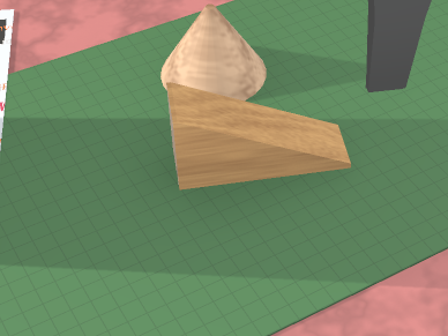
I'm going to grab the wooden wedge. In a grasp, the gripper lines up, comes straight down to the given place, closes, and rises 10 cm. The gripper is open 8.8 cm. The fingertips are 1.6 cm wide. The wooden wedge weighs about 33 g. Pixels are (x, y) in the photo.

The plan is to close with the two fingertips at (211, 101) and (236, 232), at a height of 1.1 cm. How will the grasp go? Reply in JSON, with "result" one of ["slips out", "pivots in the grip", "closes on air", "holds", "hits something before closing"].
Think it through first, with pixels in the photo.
Way in: clear.
The fingers overlap it by 2.6 cm from their tips.
Width at the pads: 2.8 cm
Once gripped, the pads press on it head-on.
Weight: about 33 g
Center of mass: (236, 139), 0.8 cm horizontally from the middle of where it's gripped
The pads can hold that.
Answer: {"result": "holds"}
